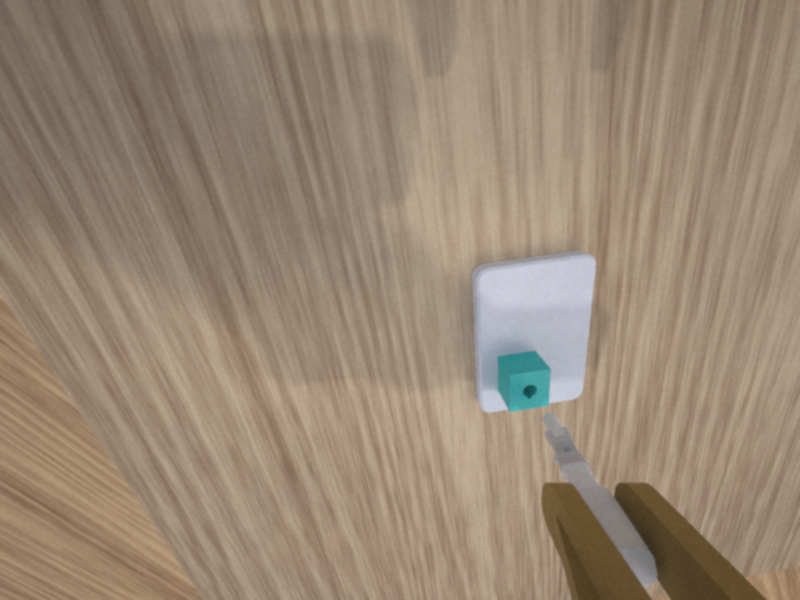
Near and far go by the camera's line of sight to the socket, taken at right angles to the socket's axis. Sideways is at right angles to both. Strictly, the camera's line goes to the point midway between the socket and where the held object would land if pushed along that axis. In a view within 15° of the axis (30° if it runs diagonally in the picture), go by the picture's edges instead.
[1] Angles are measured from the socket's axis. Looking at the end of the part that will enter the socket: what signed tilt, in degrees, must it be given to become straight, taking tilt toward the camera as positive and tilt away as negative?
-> 14°
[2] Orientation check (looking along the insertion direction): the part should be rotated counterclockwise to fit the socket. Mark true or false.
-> False
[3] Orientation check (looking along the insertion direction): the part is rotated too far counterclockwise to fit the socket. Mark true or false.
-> True
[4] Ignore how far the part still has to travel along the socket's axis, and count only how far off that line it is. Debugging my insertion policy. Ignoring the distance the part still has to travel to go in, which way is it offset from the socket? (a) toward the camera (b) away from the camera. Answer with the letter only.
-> b
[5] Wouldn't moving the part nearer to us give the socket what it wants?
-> Yes
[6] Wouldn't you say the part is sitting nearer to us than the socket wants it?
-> No
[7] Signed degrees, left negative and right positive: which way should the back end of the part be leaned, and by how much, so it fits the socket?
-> +5°
